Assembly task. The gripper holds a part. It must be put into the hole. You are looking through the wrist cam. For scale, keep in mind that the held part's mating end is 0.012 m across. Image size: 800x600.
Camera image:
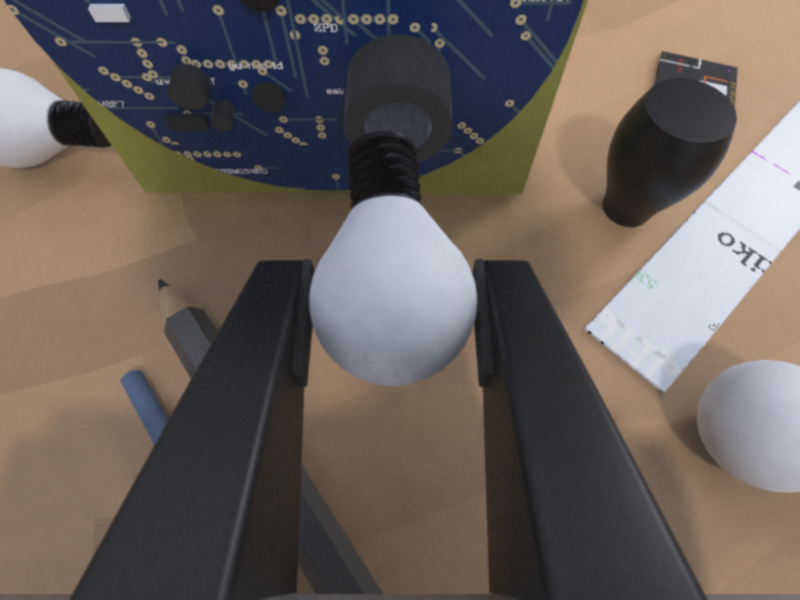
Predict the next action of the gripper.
Swing the part's rear end 5 degrees left and 10 degrees toward the camera, pivoting on its leading end. Shift the part 2.8 mm right and 7.1 mm away from the camera. Then push it straight in.
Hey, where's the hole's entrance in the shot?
(398, 128)
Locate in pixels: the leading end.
(382, 150)
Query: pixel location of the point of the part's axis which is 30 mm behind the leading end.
(394, 319)
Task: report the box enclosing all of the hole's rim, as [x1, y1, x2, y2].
[364, 102, 431, 151]
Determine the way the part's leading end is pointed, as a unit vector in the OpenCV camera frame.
[-0.07, -0.96, 0.28]
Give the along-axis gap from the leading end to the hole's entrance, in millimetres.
12.2 mm
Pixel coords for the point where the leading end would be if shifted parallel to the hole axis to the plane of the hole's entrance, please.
(383, 98)
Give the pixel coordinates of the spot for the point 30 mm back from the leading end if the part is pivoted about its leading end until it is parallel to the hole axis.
(378, 308)
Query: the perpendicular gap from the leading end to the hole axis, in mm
7.7 mm
